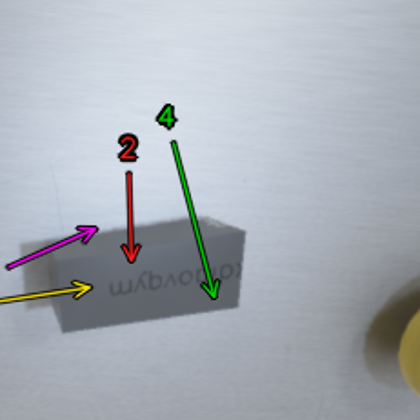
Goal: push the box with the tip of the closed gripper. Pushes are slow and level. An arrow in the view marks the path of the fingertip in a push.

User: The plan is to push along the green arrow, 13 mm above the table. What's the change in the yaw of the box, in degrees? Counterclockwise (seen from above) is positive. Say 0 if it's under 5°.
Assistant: -50
